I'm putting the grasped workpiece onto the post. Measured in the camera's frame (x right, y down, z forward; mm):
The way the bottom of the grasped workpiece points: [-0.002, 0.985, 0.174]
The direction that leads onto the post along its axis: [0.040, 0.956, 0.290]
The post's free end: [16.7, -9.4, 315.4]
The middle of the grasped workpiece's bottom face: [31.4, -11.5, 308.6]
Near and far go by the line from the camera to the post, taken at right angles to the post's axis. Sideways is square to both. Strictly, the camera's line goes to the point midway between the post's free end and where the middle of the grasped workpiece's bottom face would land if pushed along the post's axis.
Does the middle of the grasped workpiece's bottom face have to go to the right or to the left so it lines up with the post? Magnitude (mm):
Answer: 15.2 mm left
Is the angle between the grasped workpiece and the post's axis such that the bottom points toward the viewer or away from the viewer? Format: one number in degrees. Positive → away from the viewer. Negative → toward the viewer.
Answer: -7.0
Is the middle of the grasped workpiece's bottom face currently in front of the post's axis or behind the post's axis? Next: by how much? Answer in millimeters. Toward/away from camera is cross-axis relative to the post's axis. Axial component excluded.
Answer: 4.8 mm in front
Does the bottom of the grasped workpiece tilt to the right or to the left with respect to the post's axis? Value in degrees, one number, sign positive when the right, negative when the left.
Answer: -1.9
